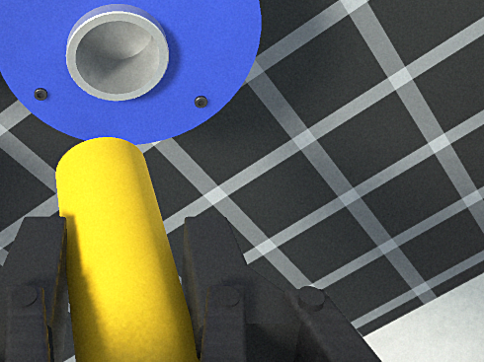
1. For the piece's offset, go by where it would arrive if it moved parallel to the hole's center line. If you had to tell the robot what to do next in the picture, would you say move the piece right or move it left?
I'd say move it right.

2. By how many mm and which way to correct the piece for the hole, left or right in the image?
5.5 mm right

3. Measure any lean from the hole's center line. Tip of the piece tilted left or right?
Left

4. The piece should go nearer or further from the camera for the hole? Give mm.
Nearer, 10.9 mm.

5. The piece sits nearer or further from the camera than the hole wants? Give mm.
Further, 10.9 mm.

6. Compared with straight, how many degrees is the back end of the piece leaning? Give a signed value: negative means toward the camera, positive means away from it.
+4°

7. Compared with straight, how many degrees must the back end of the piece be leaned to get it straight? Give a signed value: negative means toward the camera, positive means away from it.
-4°
